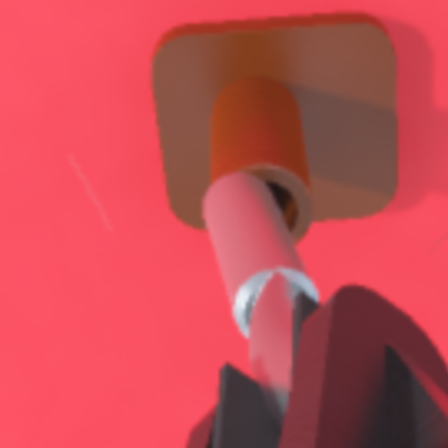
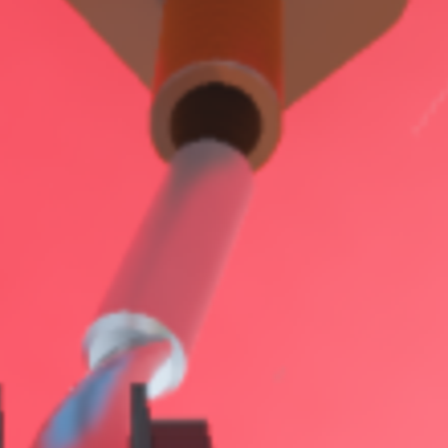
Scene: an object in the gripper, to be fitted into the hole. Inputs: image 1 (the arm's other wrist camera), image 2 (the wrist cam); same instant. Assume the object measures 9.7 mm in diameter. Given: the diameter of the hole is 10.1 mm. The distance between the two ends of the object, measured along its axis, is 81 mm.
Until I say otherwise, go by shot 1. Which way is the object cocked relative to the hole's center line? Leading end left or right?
Left
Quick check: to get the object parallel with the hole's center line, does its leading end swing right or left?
Right
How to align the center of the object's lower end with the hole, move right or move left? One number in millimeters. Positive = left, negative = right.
-3.4
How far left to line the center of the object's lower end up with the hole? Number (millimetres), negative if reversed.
-3.4
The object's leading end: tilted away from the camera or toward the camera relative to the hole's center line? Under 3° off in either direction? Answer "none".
Away
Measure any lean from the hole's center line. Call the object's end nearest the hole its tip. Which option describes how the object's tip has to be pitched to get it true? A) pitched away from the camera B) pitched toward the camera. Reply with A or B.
B
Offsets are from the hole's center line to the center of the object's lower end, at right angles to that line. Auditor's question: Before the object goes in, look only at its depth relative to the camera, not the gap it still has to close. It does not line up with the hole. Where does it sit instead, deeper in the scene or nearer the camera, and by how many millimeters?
Nearer the camera, 3.0 mm
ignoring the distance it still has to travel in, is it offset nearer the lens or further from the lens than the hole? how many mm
nearer the lens, 3.0 mm
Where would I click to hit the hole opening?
(262, 213)
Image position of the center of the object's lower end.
(237, 204)
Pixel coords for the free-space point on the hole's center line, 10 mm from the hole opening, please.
(265, 247)
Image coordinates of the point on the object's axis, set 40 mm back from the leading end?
(283, 324)
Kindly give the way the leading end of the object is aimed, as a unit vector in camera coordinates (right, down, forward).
[-0.18, -0.48, 0.86]
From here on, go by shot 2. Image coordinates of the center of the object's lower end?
(211, 178)
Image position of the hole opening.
(215, 126)
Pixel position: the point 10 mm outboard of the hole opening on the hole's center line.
(212, 170)
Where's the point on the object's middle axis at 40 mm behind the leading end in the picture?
(120, 386)
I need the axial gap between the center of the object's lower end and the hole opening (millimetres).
3.1 mm
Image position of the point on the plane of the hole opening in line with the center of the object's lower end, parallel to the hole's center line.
(212, 164)
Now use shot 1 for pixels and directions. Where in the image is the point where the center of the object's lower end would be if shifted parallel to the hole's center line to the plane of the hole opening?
(237, 194)
